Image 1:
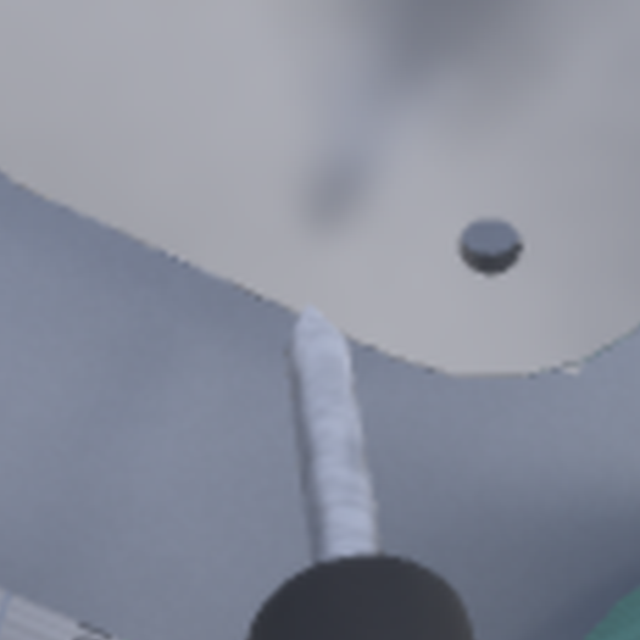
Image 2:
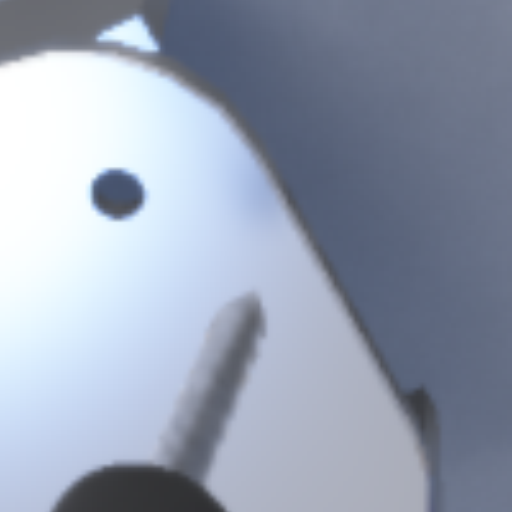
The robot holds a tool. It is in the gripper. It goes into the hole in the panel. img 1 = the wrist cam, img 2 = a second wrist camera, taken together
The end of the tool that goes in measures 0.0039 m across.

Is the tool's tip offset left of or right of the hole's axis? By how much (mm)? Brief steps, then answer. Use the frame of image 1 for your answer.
Tip at (310, 308), hole at (490, 246)
Gap along the axis ≈ 5.4 mm
Pushed straight in, it lands at (316, 269)
Its miss has a component of 170.8 px left
Scale that way ≈ 15.3 px/mm
Offset = 170.8 / 15.3 = 11.2 mm
So: left, 11.2 mm
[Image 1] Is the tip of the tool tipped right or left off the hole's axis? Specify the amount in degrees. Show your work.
Tip at (310, 308)
30 mm back along its center line: (348, 573)
If it were straight, that would be at (267, 578)
The difference has a component of 80.6 px right
At about 19.1 px/mm, that's 80.6 / 19.1 = 4.2 mm
Its tail end leans asin(4.2 / 30) = 8° that way, so its tip points left
So: left, 8°
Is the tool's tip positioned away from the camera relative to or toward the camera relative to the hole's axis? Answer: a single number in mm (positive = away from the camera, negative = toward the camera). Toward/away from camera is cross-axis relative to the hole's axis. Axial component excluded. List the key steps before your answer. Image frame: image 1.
Image 1: tip at (310, 308), hole at (490, 246)
Image 2: tip at (254, 292), hole at (117, 194)
Let g be the gap along the axis, d the offset away from image 1's camera, and s the offset to the right in image 1
s ≈ -11.2 mm
In image 1 it looks 4.2 mm out along the axis: 0.46 g + 0.89 d + 0.07 s = 4.2
In image 2 it looks 4.5 mm out along the axis: 0.45 g - 0.8 d - 0.39 s = 4.5
Solving: g = 5.3 mm, d = 2.8 mm
So: +2.8
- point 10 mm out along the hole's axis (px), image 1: (488, 319)
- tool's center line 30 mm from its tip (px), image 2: (168, 495)
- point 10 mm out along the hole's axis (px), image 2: (101, 257)
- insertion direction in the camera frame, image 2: [0.09, -0.40, 0.91]
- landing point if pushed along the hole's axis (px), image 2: (257, 257)
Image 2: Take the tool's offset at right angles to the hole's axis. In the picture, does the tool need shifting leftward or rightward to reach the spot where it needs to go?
It needs shifting leftward.
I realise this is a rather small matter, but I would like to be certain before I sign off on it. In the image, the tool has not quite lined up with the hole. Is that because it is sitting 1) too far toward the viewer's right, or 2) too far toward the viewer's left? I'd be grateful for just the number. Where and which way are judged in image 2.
1
